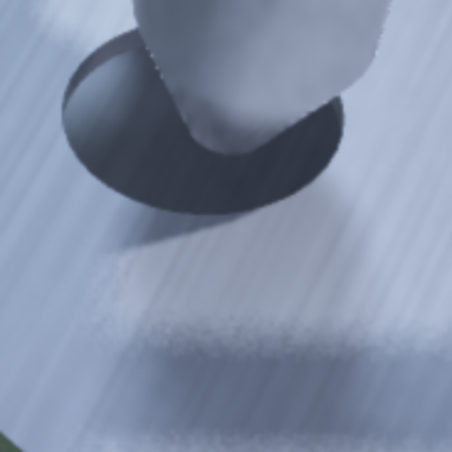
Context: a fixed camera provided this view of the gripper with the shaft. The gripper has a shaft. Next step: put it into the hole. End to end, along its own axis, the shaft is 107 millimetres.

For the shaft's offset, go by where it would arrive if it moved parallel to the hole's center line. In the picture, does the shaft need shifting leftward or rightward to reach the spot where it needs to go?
It needs shifting leftward.
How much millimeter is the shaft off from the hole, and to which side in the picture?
2.6 mm to the right
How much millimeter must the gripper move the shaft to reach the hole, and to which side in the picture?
2.6 mm to the left
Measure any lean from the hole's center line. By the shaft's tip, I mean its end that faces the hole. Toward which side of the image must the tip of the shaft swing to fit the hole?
Right
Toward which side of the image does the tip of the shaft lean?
Left
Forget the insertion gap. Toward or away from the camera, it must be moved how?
Away from the camera
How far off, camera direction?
2.2 mm too close to the camera.
